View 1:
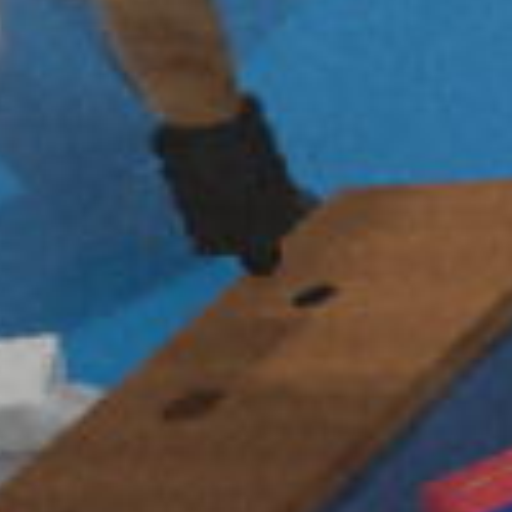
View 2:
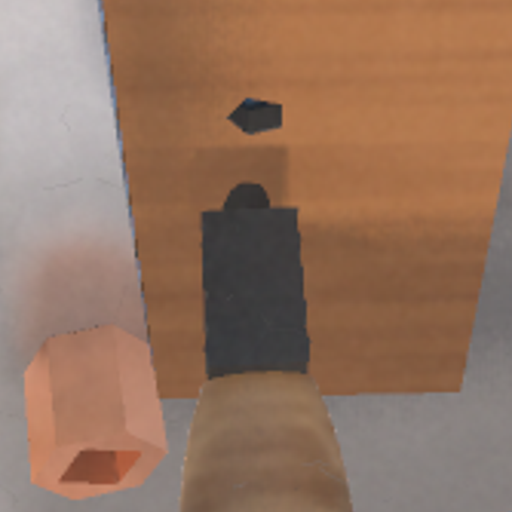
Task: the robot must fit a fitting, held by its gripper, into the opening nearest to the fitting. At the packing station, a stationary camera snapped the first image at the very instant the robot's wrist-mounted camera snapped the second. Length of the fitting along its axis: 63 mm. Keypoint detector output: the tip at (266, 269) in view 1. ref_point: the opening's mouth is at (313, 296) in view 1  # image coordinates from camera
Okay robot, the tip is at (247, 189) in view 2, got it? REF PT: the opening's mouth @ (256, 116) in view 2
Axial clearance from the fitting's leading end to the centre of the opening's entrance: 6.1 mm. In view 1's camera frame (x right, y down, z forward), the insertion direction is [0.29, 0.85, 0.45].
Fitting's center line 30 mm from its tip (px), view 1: (172, 43)
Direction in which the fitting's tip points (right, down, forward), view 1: [0.31, 0.79, 0.54]
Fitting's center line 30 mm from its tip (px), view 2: (264, 483)
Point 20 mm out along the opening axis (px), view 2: (260, 280)
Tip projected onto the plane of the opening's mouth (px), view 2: (246, 144)
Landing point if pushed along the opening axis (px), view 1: (283, 316)
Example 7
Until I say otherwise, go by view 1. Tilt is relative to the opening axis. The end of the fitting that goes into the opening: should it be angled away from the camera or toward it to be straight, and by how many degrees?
Toward the camera, 6°
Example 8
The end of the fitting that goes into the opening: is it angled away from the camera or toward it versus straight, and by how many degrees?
Away from the camera, 6°
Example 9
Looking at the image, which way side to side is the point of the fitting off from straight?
Right
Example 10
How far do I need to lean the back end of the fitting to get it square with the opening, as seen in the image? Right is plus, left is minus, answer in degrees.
2°
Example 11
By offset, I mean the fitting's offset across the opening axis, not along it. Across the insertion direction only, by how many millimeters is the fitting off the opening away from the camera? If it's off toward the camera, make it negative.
-2.7 mm
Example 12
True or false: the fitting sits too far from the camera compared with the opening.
False
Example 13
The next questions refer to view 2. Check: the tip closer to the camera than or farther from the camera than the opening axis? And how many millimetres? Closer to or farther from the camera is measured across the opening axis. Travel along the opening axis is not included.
Farther, 4.7 mm
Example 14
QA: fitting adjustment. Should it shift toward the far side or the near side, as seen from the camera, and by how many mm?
Near side, 4.7 mm
